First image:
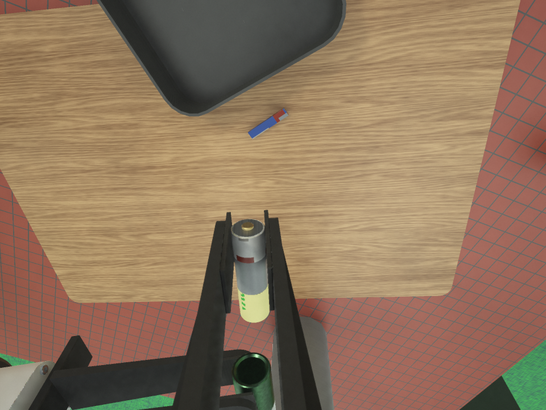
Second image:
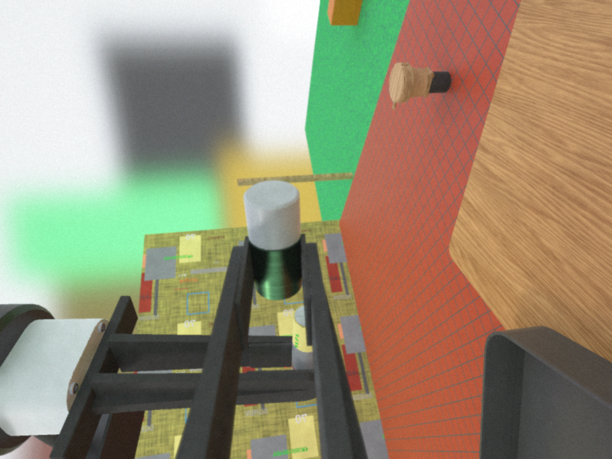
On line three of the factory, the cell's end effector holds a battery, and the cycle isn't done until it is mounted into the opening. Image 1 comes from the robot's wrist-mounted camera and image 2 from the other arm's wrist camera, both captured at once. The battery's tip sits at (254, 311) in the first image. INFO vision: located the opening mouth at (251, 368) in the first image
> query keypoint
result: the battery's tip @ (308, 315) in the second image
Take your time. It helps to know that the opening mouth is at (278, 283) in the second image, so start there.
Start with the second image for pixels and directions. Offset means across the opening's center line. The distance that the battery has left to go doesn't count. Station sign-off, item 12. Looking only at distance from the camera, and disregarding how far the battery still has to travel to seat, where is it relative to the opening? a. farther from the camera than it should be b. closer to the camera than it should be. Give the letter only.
a
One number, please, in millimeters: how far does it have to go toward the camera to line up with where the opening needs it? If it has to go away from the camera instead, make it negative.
+4.4 mm
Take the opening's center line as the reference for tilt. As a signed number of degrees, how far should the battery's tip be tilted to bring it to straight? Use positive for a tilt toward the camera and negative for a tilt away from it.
-2°
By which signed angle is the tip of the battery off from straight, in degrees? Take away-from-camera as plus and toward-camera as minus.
-2°
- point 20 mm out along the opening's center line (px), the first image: (246, 340)
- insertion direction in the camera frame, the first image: [0.07, 0.88, 0.47]
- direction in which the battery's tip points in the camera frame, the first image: [0.03, 0.86, 0.51]
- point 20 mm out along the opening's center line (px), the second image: (281, 316)
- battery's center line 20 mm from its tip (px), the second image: (306, 341)
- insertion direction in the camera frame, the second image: [-0.02, -0.81, -0.58]
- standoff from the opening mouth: 25.5 mm
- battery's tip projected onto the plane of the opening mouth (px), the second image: (307, 275)
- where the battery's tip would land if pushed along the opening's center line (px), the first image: (259, 346)
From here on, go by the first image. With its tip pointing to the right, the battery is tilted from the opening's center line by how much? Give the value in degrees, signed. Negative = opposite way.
-2
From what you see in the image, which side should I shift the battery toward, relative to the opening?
The left
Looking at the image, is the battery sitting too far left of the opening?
No
